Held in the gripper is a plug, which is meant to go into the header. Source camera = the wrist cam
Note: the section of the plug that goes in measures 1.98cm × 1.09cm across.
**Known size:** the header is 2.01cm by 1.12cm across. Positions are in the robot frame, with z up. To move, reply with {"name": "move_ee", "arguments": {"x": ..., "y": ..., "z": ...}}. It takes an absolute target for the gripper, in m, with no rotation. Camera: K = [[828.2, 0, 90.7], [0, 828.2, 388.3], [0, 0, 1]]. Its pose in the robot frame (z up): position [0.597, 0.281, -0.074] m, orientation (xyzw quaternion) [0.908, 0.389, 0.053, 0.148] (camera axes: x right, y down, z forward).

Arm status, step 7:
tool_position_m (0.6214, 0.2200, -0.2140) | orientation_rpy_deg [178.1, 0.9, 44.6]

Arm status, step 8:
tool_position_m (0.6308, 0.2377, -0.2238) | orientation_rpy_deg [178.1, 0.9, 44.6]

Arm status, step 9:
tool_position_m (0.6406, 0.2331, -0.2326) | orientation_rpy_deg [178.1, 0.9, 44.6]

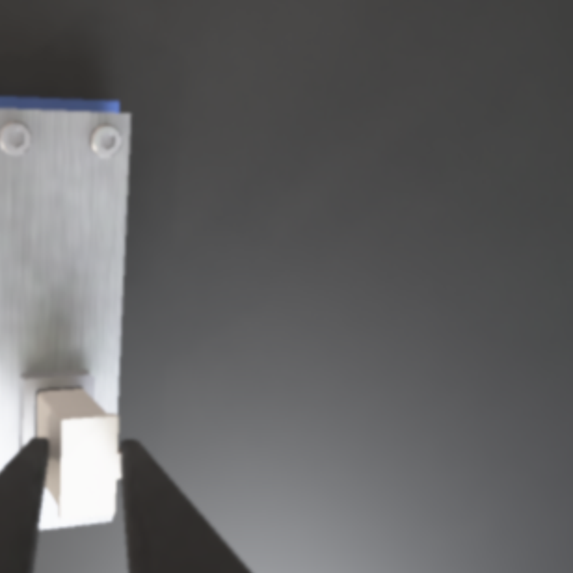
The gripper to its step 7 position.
{"name": "move_ee", "arguments": {"x": 0.6214, "y": 0.2200, "z": -0.2140}}
